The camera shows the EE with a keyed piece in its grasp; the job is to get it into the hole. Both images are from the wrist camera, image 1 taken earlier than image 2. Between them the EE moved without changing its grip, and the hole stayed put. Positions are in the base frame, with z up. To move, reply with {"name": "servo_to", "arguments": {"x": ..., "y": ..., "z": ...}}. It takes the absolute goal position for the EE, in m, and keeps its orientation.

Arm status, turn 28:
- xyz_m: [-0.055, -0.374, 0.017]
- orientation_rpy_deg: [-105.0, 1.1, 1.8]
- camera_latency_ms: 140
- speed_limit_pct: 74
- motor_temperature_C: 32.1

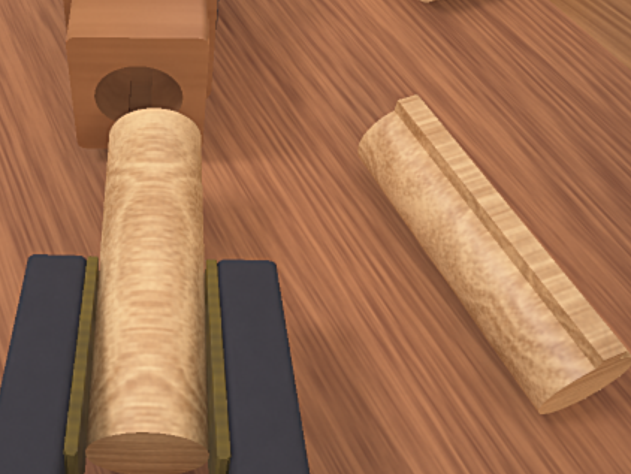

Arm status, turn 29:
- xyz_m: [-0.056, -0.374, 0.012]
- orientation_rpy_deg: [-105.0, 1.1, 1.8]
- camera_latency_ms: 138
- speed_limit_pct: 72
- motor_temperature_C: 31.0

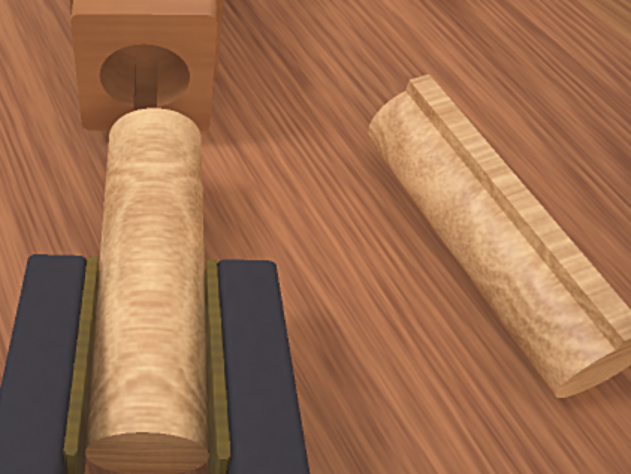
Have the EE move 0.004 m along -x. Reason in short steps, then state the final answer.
Now at [-0.056, -0.374, 0.012]
Move by [-0.004, 0.000, 0.000]
x: -0.056 - 0.004 = -0.060
y: -0.374 + 0.000 = -0.374
z: 0.012 + 0.000 = 0.012
So: {"name": "servo_to", "arguments": {"x": -0.060, "y": -0.374, "z": 0.012}}
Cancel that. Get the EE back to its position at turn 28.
{"name": "servo_to", "arguments": {"x": -0.055, "y": -0.374, "z": 0.017}}
